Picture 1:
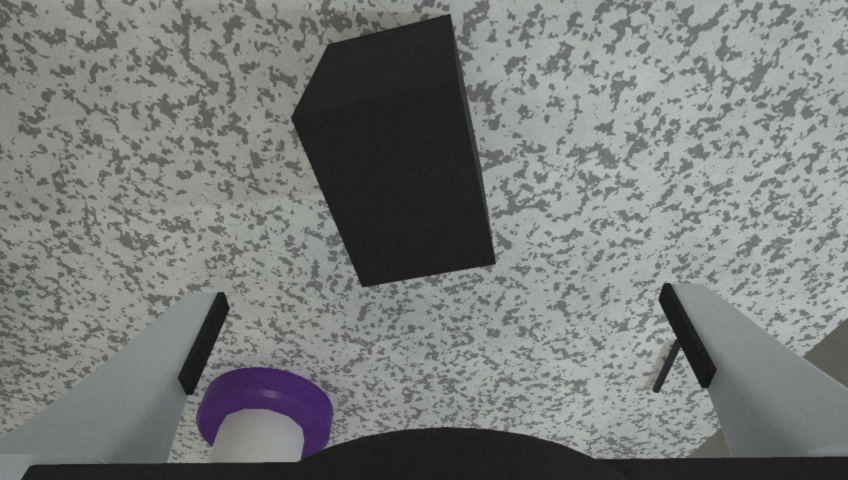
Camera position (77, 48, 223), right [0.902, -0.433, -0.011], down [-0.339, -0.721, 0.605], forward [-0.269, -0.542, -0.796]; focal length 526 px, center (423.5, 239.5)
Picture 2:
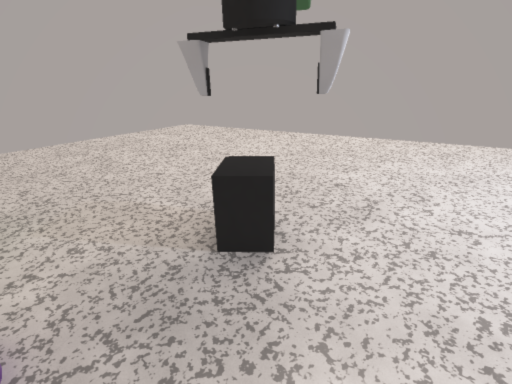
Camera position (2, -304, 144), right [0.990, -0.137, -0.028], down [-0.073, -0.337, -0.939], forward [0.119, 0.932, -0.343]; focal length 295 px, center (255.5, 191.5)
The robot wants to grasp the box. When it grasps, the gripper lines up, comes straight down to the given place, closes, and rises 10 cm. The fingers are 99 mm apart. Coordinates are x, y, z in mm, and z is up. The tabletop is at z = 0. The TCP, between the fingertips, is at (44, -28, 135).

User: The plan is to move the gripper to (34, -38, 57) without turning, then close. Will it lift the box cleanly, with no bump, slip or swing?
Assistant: Yes.
